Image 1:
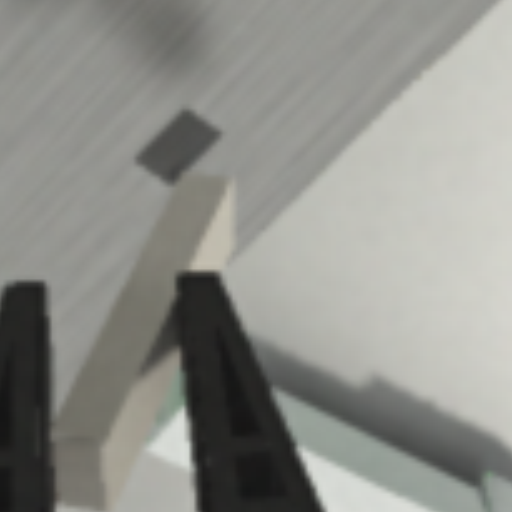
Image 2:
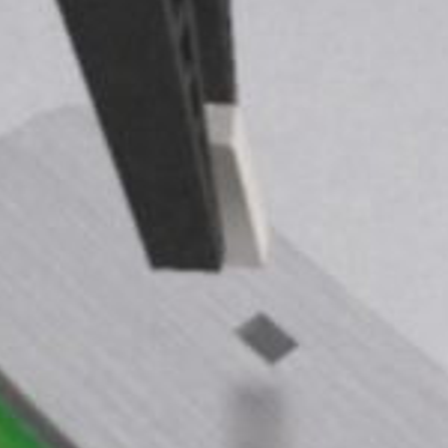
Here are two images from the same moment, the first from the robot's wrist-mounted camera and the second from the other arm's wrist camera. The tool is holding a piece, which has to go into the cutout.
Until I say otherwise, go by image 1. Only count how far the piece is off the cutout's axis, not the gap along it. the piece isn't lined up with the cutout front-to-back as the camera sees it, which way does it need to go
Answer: back, away from the camera
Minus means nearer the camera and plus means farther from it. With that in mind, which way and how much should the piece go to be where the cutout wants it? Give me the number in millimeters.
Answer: +2.8 mm
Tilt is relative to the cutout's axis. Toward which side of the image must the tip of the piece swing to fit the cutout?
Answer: Left
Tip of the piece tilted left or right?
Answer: Right
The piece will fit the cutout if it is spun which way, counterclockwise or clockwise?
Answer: clockwise
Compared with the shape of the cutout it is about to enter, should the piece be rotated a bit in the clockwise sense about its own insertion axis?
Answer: Yes
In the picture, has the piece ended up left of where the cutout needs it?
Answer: No
